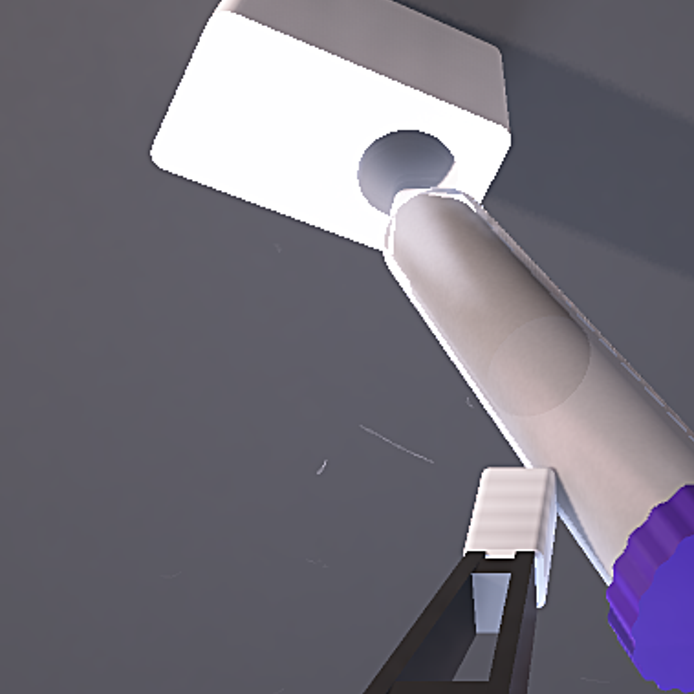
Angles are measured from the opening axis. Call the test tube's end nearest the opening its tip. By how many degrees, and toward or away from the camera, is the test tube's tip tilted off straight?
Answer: 3.3 degrees, away from the camera.

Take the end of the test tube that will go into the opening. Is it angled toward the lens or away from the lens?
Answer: Away from the lens

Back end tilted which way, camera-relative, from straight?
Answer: Toward the camera.

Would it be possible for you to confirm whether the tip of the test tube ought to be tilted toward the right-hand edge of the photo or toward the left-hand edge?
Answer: It ought to be tilted toward the right-hand edge.

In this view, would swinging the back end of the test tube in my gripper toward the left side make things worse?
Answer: No

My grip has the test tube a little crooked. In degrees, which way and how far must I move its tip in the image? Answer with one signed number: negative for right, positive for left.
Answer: -19.6°

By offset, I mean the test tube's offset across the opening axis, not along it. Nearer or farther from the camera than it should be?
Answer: nearer

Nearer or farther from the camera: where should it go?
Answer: farther

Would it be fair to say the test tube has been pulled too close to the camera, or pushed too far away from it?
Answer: pulled
